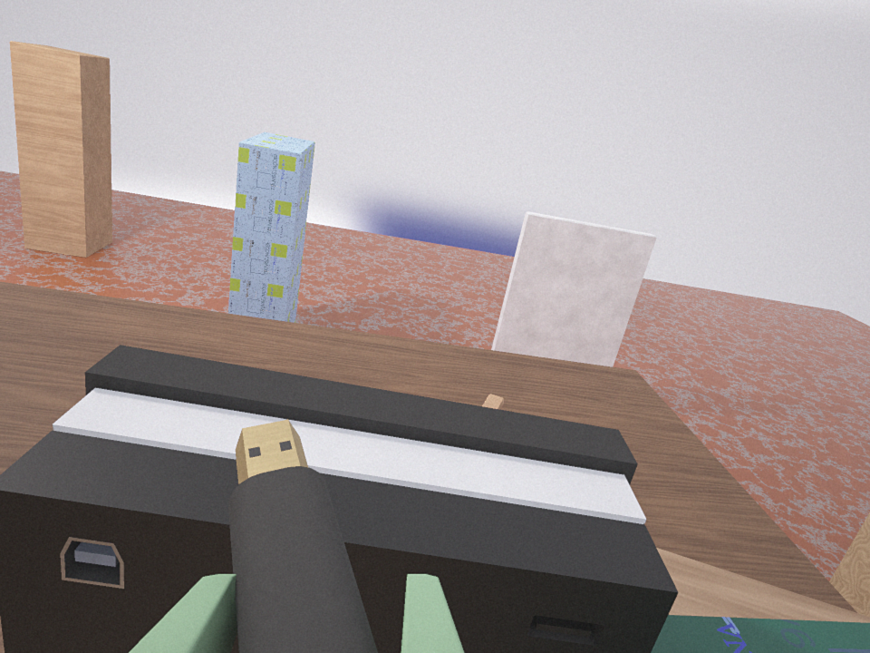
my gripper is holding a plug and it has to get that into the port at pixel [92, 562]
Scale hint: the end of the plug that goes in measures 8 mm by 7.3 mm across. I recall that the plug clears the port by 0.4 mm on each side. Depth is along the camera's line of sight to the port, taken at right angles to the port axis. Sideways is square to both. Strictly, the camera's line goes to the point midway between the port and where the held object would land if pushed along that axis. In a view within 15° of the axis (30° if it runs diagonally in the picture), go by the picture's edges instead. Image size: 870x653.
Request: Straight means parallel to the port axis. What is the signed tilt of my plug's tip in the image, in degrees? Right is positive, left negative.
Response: -19°

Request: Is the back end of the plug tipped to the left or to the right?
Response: right

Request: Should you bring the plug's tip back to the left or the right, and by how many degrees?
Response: The right, 19°

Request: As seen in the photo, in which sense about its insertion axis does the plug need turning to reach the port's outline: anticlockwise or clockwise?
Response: clockwise

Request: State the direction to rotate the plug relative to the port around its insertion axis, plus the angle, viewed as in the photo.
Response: clockwise, 11°

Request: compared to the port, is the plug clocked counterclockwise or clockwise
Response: counterclockwise

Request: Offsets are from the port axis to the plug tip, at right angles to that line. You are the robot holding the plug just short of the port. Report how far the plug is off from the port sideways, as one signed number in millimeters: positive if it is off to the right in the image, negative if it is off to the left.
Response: +11.9 mm

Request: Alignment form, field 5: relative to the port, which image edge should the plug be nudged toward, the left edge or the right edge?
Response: Left edge

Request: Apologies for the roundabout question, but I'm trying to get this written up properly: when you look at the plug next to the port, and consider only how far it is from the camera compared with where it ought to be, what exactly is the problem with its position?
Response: It's too close to the camera

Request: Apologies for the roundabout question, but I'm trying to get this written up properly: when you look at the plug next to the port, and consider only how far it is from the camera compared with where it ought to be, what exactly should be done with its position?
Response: Move it farther from the camera

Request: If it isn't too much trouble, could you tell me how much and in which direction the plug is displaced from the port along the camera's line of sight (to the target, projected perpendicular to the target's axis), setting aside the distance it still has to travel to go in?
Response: 41.9 mm toward the camera
